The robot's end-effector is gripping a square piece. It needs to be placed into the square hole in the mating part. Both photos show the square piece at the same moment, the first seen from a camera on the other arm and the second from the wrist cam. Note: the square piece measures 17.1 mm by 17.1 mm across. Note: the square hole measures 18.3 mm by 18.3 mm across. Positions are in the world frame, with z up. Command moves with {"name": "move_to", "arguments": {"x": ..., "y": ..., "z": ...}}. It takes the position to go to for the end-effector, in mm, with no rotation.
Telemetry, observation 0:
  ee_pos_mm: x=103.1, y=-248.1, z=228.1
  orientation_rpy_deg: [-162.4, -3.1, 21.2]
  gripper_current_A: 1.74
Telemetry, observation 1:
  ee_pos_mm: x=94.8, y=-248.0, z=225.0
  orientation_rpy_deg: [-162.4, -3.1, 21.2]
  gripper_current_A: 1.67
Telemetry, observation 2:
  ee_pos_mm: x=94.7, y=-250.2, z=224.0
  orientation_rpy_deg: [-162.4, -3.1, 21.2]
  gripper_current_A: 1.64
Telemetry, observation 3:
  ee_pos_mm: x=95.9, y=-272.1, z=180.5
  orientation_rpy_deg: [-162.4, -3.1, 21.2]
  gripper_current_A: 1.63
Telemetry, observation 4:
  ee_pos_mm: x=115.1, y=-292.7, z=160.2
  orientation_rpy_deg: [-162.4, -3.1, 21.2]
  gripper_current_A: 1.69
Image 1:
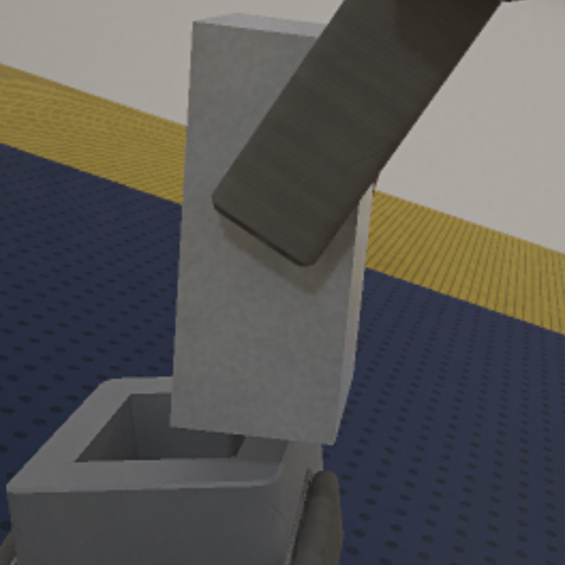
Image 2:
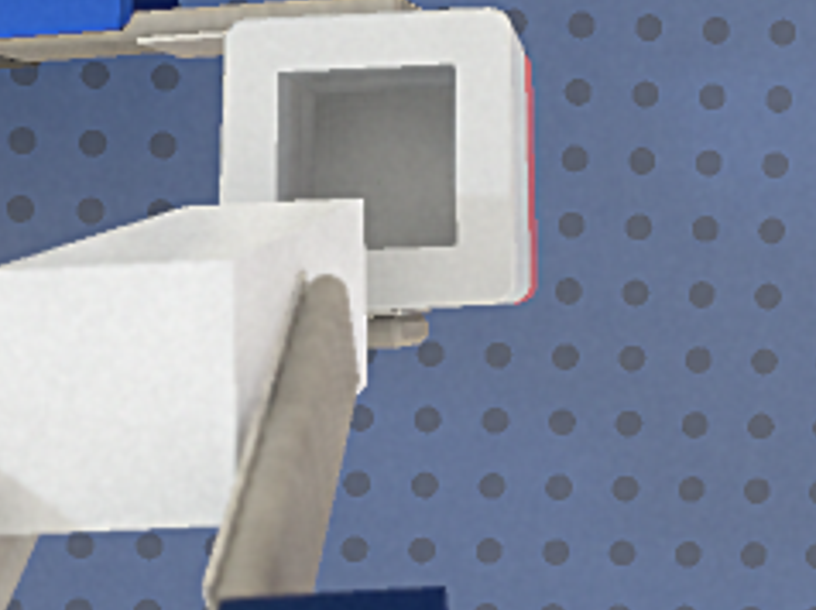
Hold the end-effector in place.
{"name": "move_to", "arguments": {"x": 115.1, "y": -292.7, "z": 160.2}}
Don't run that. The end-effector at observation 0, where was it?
x=103.1, y=-248.1, z=228.1
